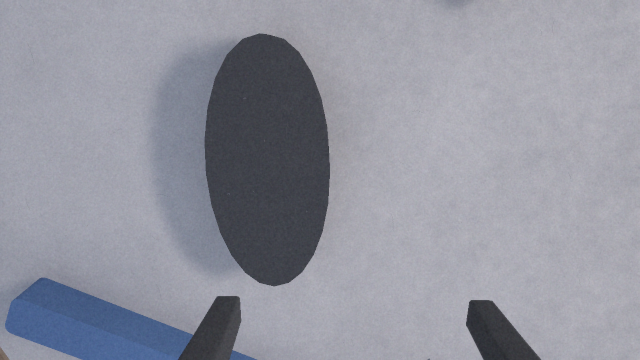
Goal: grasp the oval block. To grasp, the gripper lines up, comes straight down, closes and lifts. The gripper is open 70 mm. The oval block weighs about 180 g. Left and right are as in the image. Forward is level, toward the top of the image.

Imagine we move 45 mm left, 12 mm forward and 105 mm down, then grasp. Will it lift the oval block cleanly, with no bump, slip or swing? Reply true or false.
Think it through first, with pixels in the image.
Open fingertips: (195, 171) and (323, 173)
Their height above the table: 15 mm
Way in: a finger hits the oval block at (323, 173).
Answer: false
